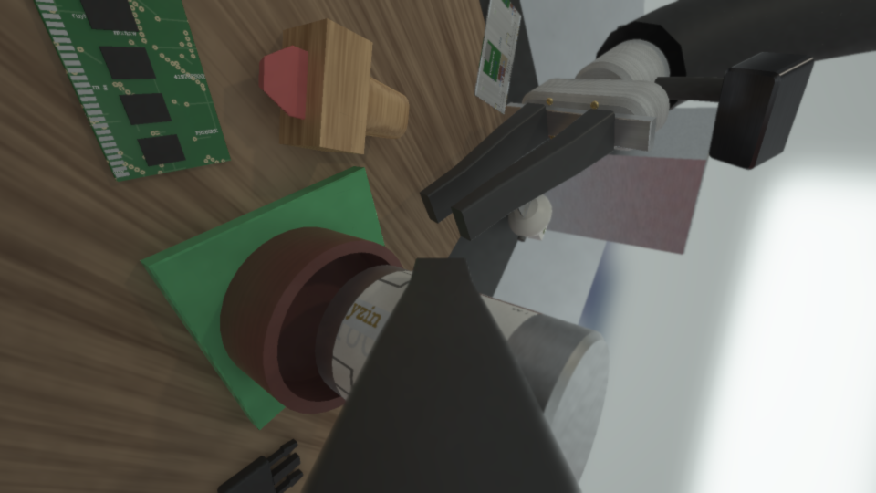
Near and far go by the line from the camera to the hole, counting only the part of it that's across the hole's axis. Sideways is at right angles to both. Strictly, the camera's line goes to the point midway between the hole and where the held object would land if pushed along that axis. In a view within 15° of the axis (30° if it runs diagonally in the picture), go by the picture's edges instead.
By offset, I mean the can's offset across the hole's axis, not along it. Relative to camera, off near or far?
Far
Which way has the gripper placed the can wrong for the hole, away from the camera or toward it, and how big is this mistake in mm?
Away from the camera, 12 mm.
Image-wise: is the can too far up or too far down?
Too far up
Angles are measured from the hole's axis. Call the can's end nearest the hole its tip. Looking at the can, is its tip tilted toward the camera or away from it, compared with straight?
away
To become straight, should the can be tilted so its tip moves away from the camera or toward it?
It should be tilted so its tip moves toward the camera.
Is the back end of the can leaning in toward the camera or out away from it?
toward
